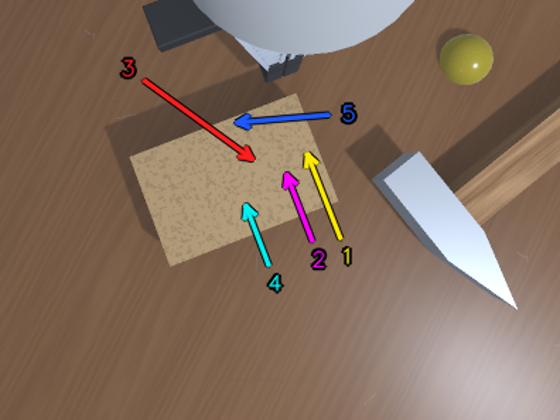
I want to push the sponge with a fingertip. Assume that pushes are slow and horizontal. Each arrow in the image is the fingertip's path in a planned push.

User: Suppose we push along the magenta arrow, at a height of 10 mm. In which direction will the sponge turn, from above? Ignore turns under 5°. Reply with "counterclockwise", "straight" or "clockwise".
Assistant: counterclockwise

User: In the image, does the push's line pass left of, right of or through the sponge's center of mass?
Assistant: Right of it

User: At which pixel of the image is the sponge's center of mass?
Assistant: (235, 178)

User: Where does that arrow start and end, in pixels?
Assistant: From (312, 240) to (286, 174)
